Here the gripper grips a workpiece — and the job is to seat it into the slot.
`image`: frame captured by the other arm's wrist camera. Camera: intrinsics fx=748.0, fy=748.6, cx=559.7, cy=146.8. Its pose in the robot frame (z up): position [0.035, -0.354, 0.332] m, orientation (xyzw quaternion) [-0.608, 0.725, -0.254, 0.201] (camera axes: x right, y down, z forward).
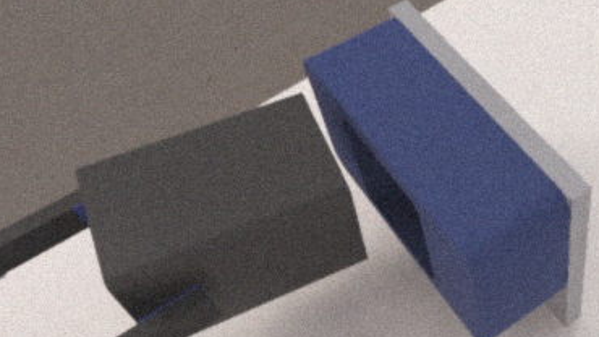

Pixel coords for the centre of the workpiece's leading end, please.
(335, 177)
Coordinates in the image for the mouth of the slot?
(389, 201)
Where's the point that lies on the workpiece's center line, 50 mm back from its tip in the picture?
(211, 225)
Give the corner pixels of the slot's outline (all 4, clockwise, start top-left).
(339, 112), (417, 209), (436, 284), (367, 194)
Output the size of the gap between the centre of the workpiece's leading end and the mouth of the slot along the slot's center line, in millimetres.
13.3 mm
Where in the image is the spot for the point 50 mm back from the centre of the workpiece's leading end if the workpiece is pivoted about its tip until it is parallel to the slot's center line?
(219, 242)
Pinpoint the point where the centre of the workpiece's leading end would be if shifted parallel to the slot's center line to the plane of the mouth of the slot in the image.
(364, 161)
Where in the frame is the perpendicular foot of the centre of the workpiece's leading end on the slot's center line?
(361, 217)
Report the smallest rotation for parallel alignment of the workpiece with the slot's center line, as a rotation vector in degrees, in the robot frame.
[-2, -1, 8]
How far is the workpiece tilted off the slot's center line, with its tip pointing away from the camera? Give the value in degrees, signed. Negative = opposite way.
-3
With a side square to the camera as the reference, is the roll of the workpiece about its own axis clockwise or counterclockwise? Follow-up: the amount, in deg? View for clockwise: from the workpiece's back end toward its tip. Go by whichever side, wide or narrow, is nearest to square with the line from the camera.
counterclockwise, 36 degrees
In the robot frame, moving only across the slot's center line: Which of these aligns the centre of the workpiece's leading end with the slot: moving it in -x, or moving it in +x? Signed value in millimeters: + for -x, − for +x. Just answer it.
15.8
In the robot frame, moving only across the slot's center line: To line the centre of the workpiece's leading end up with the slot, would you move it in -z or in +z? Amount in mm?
-z, 8.4 mm
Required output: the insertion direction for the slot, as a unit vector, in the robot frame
[0.47, -0.88, 0.00]
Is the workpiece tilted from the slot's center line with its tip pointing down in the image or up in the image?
down
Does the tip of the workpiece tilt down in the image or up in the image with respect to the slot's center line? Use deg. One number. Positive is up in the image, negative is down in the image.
-8
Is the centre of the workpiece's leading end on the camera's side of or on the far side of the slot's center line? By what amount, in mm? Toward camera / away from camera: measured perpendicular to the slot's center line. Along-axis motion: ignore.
Unclear from this view: probably between 6.0 mm to the camera's side and 10.0 mm to the far side. I'd look again from closer, or from another side.
